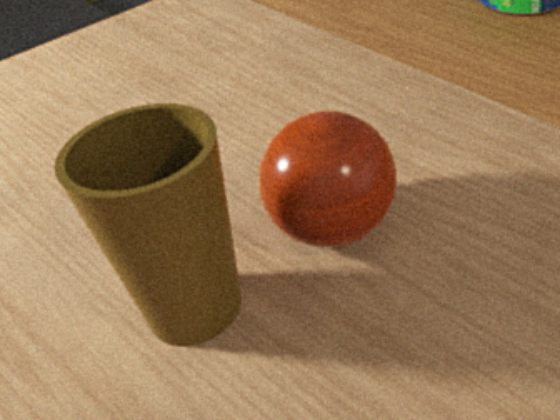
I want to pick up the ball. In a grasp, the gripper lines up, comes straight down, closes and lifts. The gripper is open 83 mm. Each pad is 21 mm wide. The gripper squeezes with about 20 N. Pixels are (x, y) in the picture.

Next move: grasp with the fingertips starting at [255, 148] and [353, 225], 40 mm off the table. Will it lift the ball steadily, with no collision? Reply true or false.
true
